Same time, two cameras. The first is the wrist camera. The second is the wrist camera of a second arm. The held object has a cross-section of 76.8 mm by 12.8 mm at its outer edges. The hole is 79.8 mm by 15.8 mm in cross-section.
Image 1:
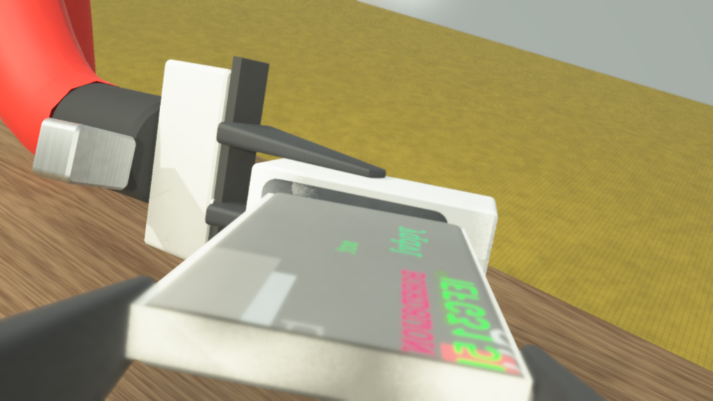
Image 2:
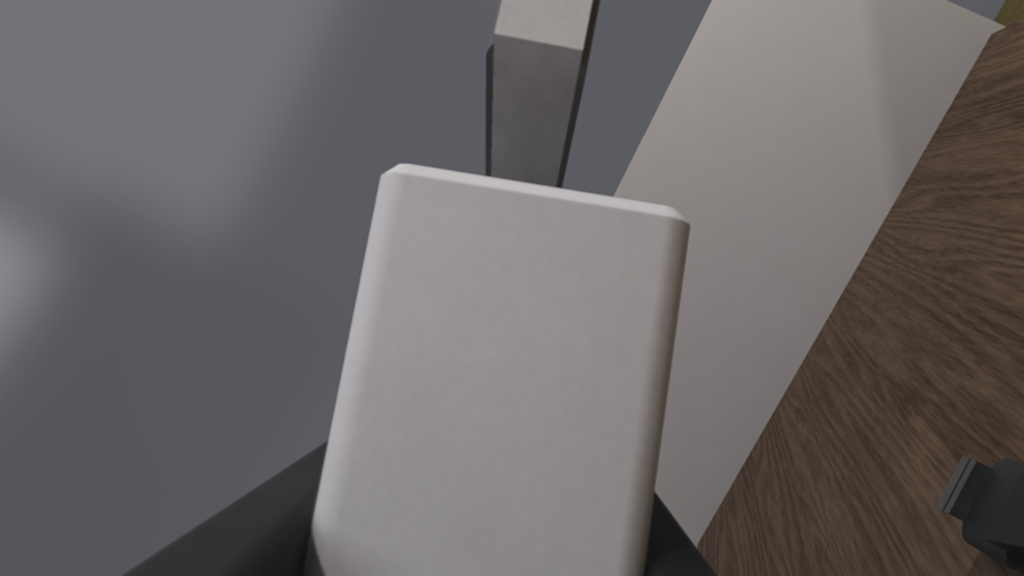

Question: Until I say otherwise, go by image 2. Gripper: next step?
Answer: Swing the held object's tail end 2 degrees left and 8 degrees to the near side, pivoting on its leading end. Shift the held object 8.7 mm to the near side. Then slide it straight in.

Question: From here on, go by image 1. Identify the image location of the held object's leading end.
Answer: [364, 224]

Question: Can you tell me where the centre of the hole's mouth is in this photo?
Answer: [351, 212]

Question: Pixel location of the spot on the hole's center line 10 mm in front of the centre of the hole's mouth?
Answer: [346, 216]

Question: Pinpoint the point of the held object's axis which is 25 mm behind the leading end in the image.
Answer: [360, 240]

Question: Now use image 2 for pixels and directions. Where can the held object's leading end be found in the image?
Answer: [524, 176]

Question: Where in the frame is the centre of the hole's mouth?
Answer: [505, 265]

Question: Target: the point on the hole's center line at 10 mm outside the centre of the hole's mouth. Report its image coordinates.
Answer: [516, 200]

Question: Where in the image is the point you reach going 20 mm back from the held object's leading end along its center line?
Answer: [546, 69]

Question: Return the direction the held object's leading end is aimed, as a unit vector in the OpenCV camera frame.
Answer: [-0.19, 0.94, -0.30]

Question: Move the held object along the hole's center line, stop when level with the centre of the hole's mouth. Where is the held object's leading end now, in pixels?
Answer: [507, 276]

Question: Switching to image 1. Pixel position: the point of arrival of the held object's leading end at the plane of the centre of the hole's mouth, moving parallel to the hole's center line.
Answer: [372, 217]
